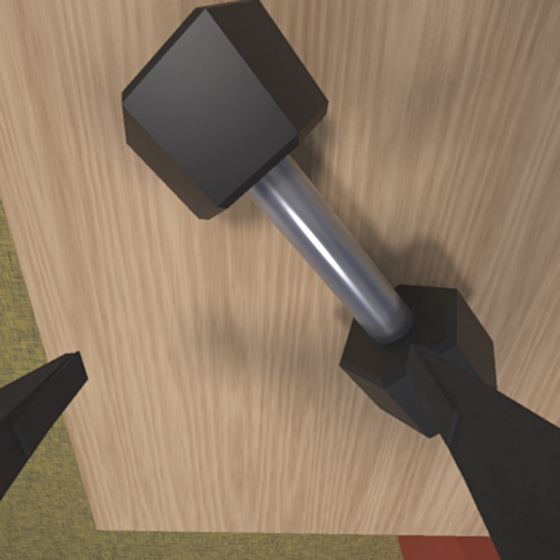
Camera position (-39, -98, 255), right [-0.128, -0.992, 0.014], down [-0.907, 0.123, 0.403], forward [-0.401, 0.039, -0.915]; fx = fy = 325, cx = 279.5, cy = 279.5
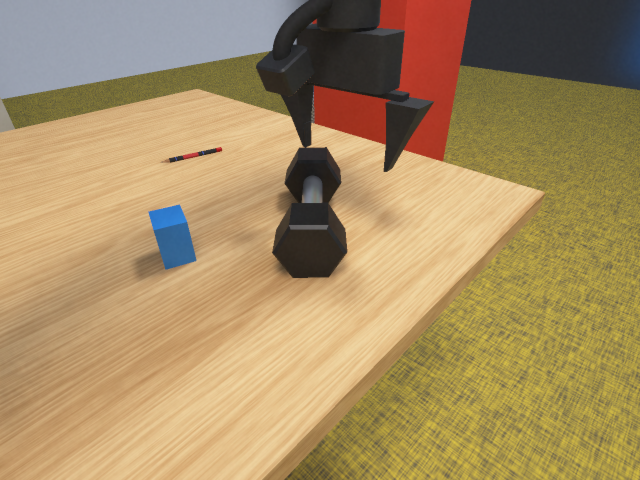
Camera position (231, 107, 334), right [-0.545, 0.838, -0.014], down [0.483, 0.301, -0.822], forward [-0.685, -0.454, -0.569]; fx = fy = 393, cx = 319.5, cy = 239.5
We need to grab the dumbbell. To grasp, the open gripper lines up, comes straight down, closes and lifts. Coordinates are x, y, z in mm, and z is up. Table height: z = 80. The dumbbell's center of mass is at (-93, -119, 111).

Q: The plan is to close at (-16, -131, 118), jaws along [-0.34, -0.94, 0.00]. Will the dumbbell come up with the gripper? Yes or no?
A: No
